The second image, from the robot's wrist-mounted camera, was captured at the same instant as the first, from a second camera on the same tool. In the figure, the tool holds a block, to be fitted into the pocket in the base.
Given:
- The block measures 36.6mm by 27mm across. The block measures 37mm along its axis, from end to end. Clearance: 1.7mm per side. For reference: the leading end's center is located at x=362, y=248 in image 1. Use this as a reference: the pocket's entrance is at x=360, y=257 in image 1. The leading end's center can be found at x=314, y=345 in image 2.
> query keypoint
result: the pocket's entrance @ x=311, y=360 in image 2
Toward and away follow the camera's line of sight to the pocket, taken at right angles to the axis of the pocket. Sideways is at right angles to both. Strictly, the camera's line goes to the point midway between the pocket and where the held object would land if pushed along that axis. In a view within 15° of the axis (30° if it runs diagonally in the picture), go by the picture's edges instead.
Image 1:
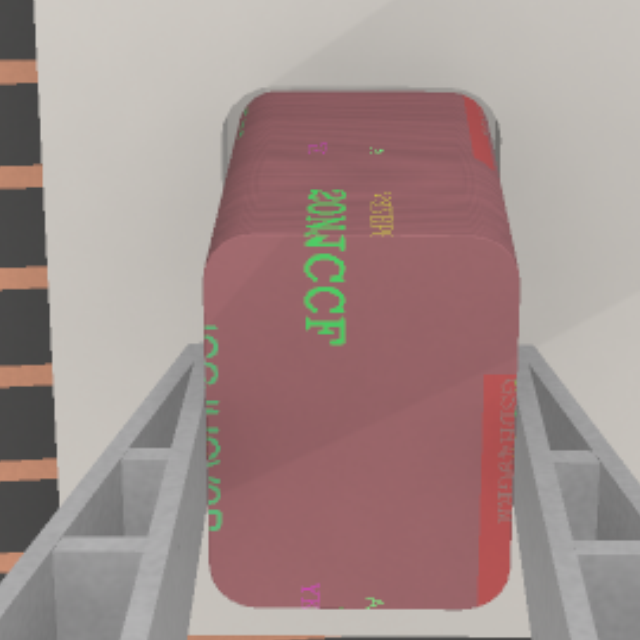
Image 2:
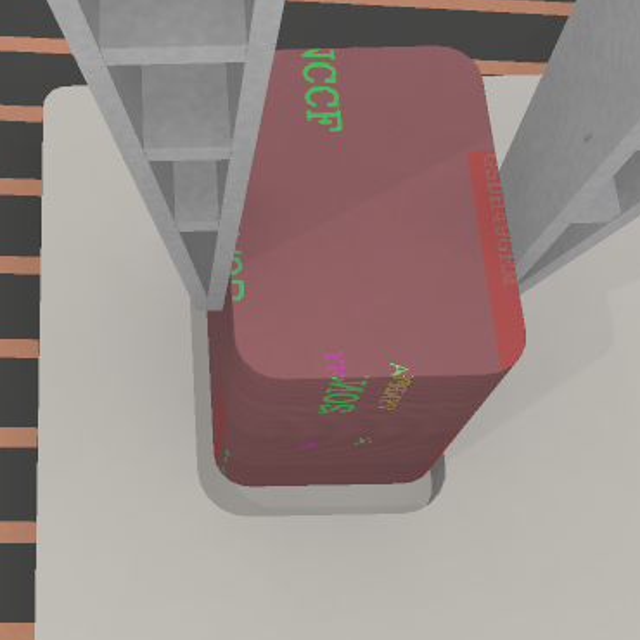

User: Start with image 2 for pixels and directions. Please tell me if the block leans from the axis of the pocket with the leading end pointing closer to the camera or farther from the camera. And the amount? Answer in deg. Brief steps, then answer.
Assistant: Leading end at x=314, y=345
30 mm back along its center line: x=352, y=235
If it were straight, that would be at x=353, y=235
The difference has a component of 0.4 px closer to the camera
At about 8.5 px/mm, that's 0.4 / 8.5 = 0.0 mm
Its back end leans asin(0.0 / 30) = 0° that way
Answer: 0°
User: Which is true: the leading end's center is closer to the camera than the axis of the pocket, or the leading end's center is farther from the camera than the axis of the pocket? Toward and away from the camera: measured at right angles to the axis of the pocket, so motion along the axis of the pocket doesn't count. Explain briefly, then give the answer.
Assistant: Image 2: leading end at x=314, y=345, pocket at x=311, y=360
Image 1: leading end at x=362, y=248, pocket at x=360, y=257
Let g be the gap along the axis, d the offset away from image 2's camera, and s the offset to the right in image 2
s ≈ -0.4 mm
In image 2 it looks 1.9 mm out along the axis: 0.39 g + 0.92 d = 1.9
In image 1 it looks -1.0 mm out along the axis: 0.42 g - 0.84 d + 0.34 s = -1.0
Solving: g = 1.1 mm, d = 1.6 mm
Answer: Farther
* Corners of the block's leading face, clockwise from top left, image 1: x=238, y=90, x=489, y=92, x=481, y=398, x=243, y=395
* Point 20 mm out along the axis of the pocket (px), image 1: x=359, y=344
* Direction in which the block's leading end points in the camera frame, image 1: [0.01, -0.26, 0.97]
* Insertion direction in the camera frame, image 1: [0.01, -0.26, 0.97]
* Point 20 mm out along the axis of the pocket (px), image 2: x=335, y=295
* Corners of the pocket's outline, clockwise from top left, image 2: x=187, y=225, x=412, y=220, x=451, y=512, x=199, y=517
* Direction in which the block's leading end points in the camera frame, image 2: [0.02, 0.40, 0.92]
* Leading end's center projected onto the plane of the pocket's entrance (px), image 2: x=313, y=349
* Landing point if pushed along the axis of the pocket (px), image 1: x=363, y=243
